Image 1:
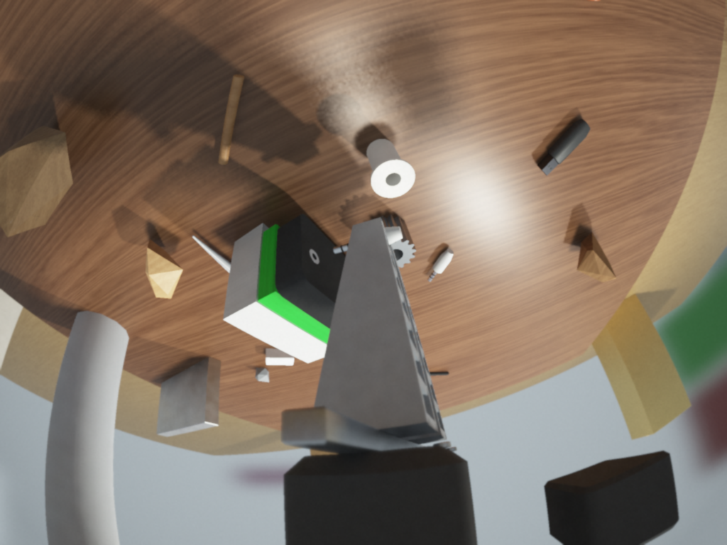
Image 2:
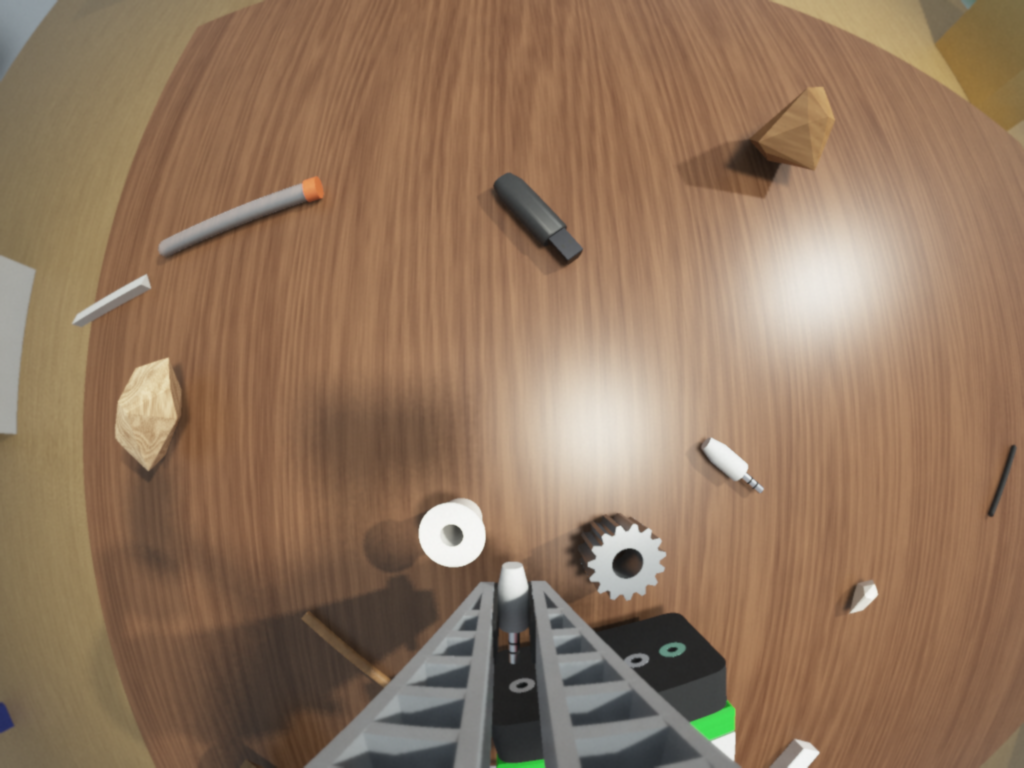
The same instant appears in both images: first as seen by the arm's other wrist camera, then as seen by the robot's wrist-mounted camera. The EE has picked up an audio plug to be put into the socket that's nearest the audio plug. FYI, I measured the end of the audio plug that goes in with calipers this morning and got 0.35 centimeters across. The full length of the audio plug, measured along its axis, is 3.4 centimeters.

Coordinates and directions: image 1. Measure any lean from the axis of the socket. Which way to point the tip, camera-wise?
Away from the camera.

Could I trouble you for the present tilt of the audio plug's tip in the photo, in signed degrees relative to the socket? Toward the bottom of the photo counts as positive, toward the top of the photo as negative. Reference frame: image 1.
-11°

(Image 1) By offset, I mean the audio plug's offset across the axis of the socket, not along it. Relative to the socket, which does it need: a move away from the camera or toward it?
away

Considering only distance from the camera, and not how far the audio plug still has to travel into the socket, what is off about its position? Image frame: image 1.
It is too close to the camera

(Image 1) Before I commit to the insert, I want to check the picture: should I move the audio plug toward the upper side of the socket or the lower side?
Move it toward the upper side in the picture.

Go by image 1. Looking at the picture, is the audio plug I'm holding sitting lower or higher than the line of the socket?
lower
